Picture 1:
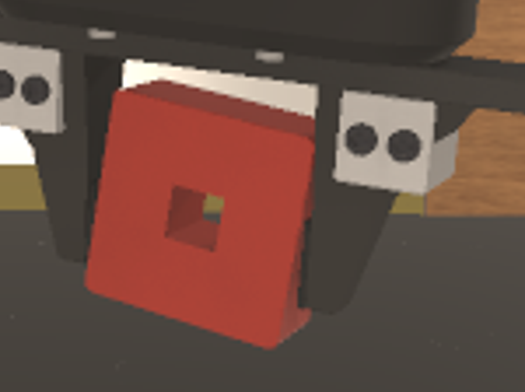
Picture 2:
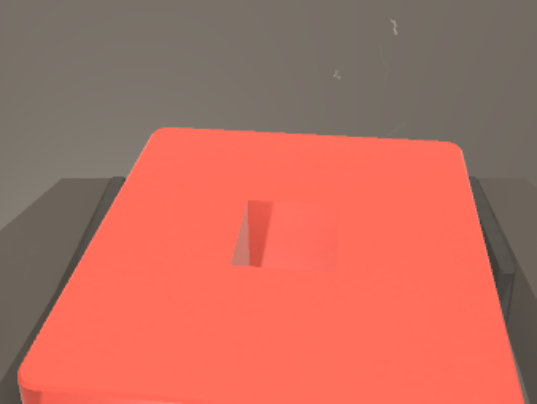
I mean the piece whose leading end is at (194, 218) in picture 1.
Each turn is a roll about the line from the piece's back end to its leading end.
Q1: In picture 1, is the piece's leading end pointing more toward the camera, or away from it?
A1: Toward

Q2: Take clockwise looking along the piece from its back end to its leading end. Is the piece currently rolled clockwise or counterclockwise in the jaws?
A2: Counterclockwise

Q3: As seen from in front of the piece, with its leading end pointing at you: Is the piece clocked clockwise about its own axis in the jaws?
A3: Yes
